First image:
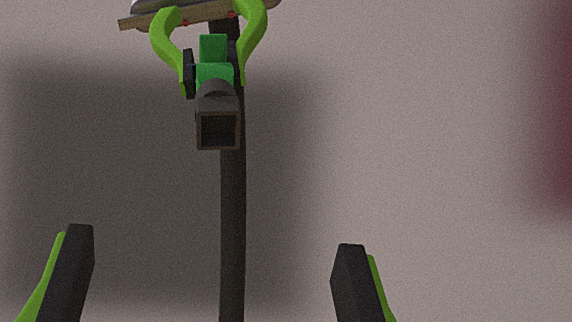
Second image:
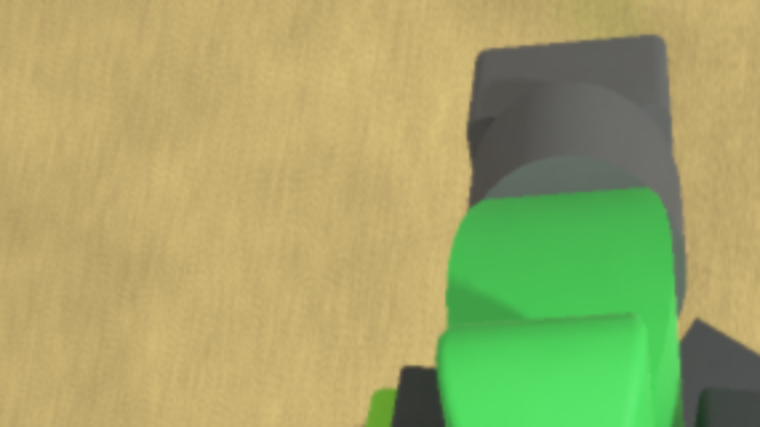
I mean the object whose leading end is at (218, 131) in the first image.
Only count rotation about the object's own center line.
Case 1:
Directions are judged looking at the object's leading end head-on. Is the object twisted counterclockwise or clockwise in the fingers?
clockwise

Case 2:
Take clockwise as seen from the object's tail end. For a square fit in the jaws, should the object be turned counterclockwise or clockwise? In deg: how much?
10 deg clockwise

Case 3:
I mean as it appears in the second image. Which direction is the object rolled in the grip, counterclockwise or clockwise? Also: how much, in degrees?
10 deg counterclockwise

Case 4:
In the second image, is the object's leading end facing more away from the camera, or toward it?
away

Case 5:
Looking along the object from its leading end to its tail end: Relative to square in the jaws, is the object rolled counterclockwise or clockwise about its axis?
clockwise
